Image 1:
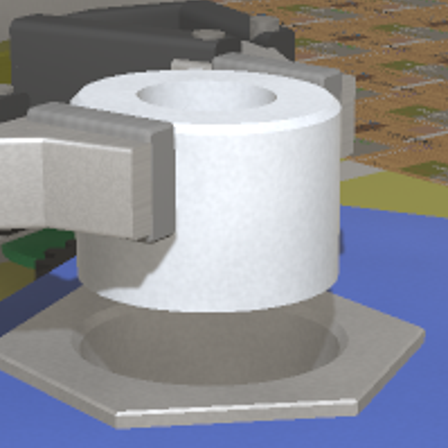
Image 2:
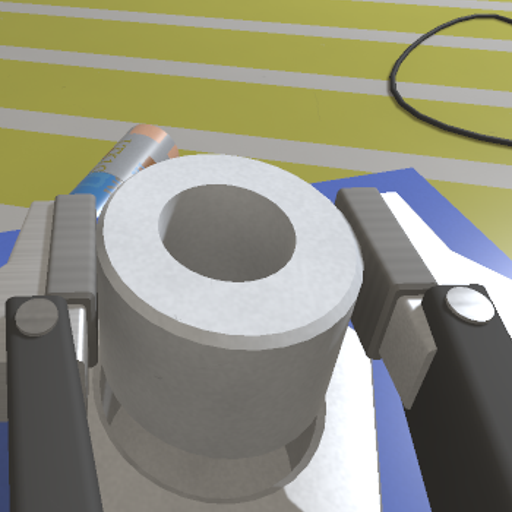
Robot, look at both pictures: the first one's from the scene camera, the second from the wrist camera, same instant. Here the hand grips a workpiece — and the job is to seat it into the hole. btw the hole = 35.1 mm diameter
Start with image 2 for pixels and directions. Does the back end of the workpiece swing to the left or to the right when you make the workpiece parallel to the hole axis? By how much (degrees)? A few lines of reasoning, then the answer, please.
Lower end at (211, 340)
20 mm back along its center line: (223, 248)
If it were straight, that would be at (222, 247)
The difference has a component of 0.4 px to the right
At about 7.5 px/mm, that's 0.4 / 7.5 = 0.1 mm
Its back end leans asin(0.1 / 20) = 0° that way
Answer: 0°

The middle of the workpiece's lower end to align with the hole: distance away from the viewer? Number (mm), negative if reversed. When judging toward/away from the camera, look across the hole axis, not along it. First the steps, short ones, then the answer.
Image 2: lower end at (211, 340), hole at (206, 375)
Image 1: lower end at (209, 270), hole at (211, 336)
Let g be the gap along the axis, d the offset away from image 2's camera, and s the offset to the right in image 2
s ≈ 0.1 mm
In image 2 it looks 5.0 mm out along the axis: 0.55 g + 0.83 d = 5.0
In image 1 it looks 8.8 mm out along the axis: 0.94 g - 0.25 d - 0.22 s = 8.8
Solving: g = 9.3 mm, d = -0.2 mm
Answer: 0.2

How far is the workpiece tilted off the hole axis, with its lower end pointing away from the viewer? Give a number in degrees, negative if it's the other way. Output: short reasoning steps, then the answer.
If it were straight, the workpiece would be seen about 36° from end-on
It's seen about 36° from end-on
Its back end leans 36 - 36 = 0°
Answer: 0

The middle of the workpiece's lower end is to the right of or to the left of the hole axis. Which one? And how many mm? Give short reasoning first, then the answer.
Lower end at (211, 340), hole at (206, 375)
Gap along the axis ≈ 9.3 mm
Pushed straight in, it lands at (207, 376)
Its miss has a component of 0.6 px to the right
Scale that way ≈ 6.27 px/mm
Offset = 0.6 / 6.27 = 0.1 mm
Answer: 0.1 mm right
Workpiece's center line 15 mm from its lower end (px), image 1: (208, 161)
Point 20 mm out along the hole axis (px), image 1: (209, 193)
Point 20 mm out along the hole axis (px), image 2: (216, 293)
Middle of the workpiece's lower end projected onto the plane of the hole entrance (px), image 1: (209, 336)
